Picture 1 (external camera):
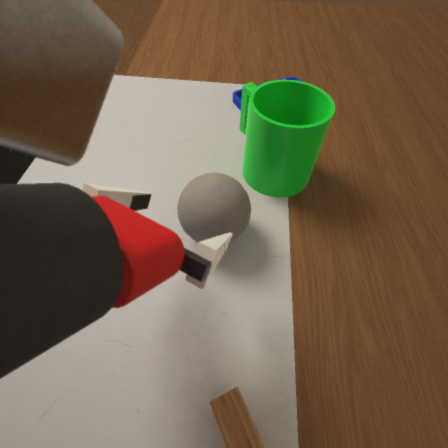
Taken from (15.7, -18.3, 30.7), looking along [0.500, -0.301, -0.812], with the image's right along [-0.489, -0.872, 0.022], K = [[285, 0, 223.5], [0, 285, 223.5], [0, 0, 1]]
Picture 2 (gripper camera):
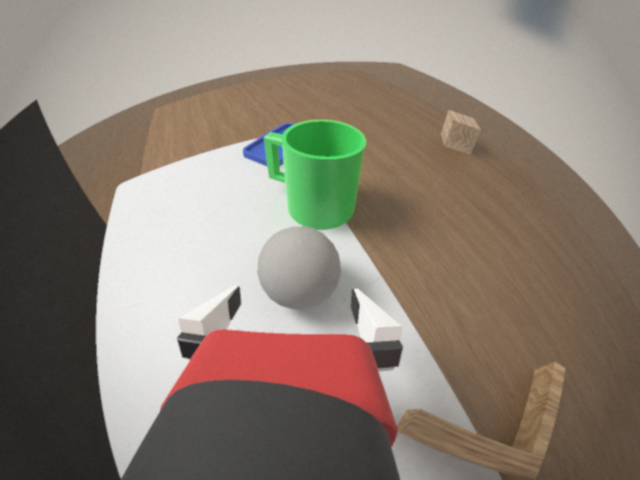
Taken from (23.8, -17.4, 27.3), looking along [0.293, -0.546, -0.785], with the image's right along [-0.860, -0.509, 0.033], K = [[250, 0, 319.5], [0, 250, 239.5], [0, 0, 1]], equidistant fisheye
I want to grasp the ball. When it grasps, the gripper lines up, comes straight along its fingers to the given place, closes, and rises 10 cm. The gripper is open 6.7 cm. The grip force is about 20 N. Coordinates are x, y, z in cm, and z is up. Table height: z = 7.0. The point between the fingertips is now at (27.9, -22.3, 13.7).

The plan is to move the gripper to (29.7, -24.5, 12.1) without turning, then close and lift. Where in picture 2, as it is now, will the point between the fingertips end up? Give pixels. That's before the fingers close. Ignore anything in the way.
(291, 270)

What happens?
It slips out of the fingers as they lift.

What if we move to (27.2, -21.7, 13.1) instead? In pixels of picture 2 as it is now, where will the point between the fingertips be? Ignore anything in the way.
(299, 314)

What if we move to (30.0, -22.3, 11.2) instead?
(272, 297)

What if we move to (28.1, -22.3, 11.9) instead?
(293, 306)

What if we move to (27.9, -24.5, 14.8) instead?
(314, 262)

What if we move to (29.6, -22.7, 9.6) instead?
(282, 304)

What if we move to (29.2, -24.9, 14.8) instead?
(300, 247)

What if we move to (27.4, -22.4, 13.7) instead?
(302, 301)

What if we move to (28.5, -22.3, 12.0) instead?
(289, 303)
